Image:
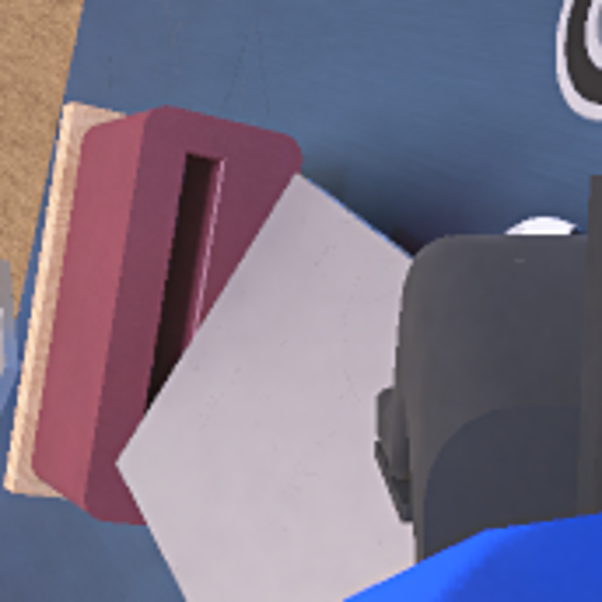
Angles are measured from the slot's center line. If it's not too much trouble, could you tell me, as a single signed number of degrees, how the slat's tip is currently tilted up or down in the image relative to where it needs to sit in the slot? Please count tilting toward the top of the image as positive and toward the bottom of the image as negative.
+18.2°
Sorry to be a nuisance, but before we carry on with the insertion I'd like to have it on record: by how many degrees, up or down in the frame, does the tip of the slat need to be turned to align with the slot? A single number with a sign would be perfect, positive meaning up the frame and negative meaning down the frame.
-18.2°
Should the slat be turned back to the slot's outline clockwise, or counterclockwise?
counterclockwise
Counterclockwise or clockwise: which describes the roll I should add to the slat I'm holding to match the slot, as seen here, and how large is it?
Counterclockwise, 16.6°.
